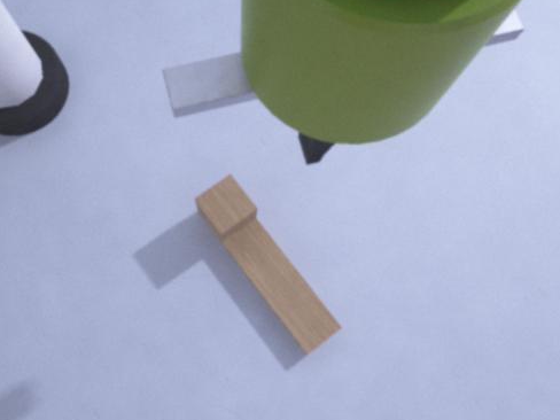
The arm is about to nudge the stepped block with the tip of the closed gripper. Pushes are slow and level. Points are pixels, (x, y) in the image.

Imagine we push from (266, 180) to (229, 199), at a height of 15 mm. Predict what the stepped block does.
It slides, and turns counterclockwise by about 10° (seen from above).

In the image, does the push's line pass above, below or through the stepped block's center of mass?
Above it

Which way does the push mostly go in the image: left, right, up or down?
left
